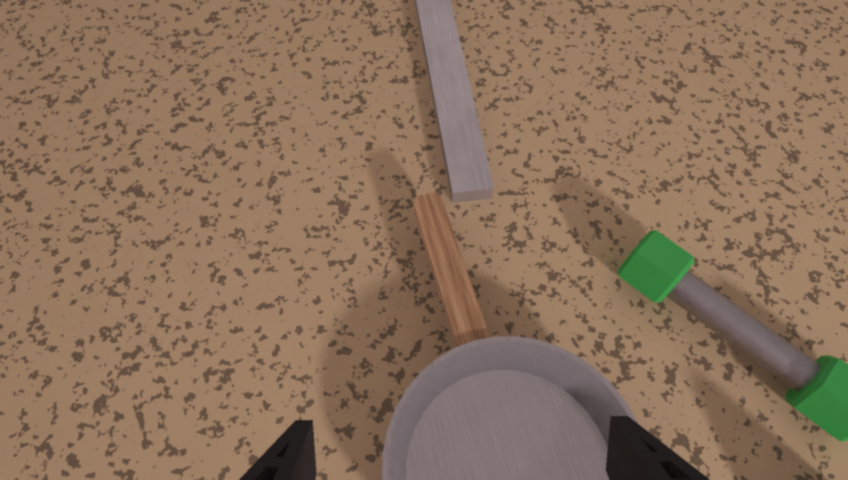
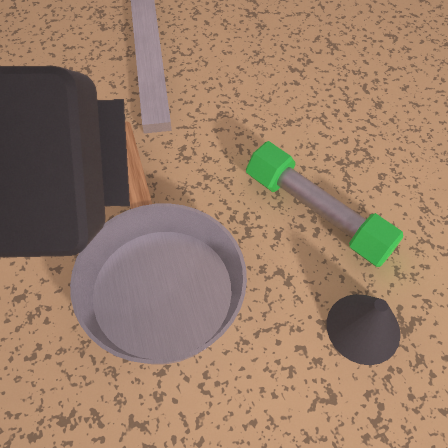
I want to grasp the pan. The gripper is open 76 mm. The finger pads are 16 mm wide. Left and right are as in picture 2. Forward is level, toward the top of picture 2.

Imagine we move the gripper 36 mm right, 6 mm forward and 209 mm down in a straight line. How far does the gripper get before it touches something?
All the way
